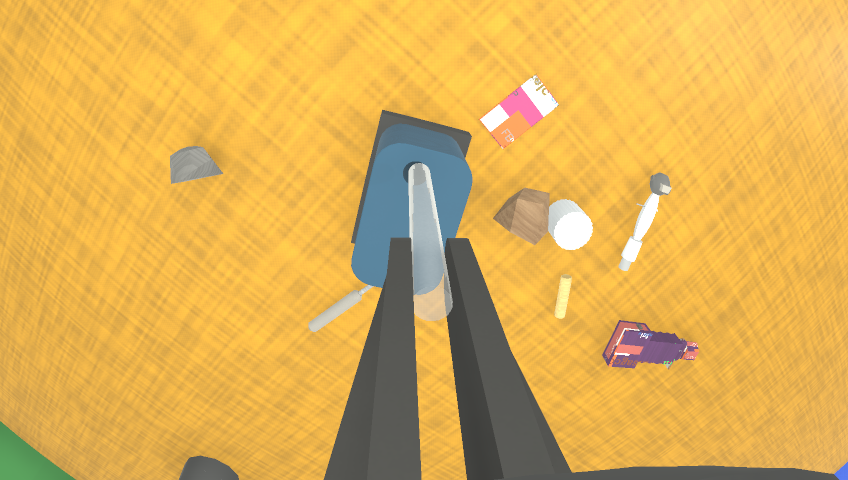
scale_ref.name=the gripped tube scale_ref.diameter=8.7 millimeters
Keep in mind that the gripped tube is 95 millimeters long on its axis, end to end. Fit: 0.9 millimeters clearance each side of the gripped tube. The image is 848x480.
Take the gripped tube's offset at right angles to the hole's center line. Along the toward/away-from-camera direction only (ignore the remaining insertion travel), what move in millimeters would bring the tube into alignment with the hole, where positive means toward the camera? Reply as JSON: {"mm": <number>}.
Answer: {"mm": -2}
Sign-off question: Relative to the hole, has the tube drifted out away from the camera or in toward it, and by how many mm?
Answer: In toward the camera, 2 mm
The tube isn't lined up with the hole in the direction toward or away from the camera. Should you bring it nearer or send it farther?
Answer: Farther
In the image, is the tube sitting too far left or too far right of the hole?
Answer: Right
